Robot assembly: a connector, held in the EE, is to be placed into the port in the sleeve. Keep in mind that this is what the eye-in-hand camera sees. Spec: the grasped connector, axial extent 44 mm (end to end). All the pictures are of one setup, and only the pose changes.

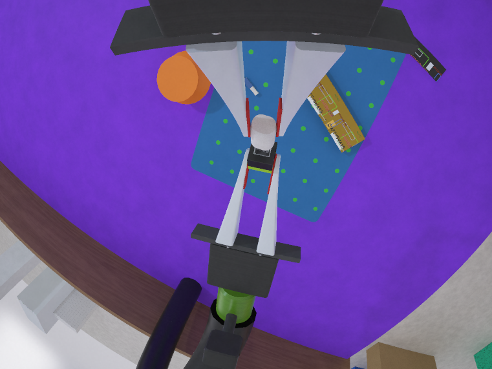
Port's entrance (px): (262, 150)
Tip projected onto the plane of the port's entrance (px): (262, 150)

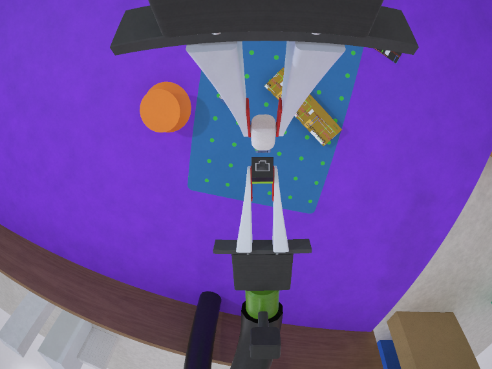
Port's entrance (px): (262, 167)
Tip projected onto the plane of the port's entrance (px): (262, 167)

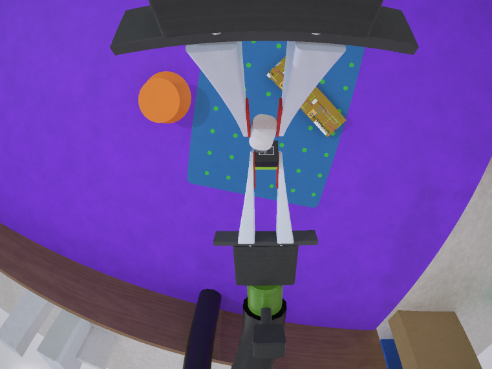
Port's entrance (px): (266, 150)
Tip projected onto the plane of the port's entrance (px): (259, 160)

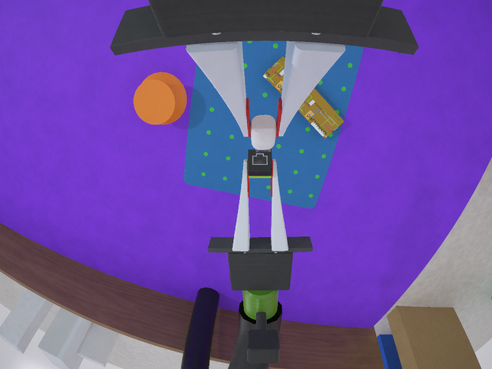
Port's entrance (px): (259, 160)
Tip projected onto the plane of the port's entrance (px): (262, 158)

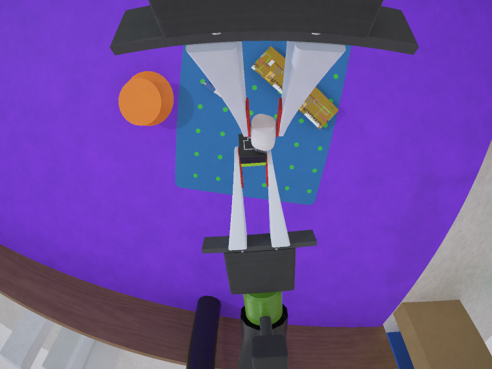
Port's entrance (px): (252, 144)
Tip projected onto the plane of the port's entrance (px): (262, 149)

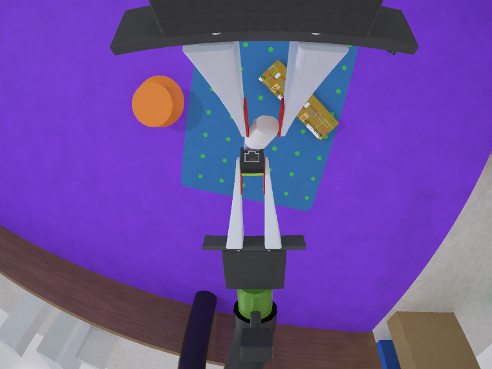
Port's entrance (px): (251, 157)
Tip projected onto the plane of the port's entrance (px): (252, 159)

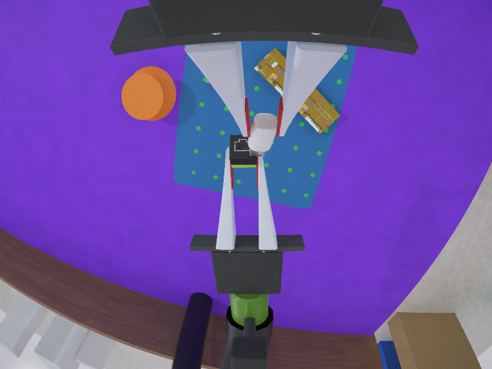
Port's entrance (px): (242, 146)
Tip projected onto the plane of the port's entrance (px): (256, 153)

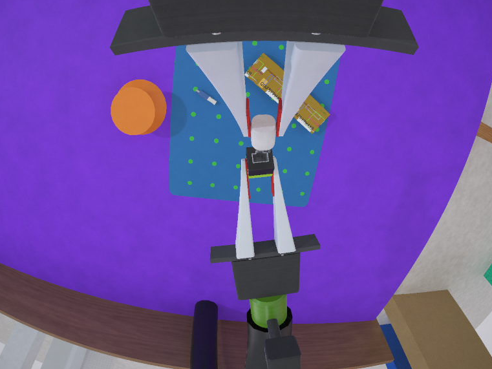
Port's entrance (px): (260, 157)
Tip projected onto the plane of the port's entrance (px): (262, 153)
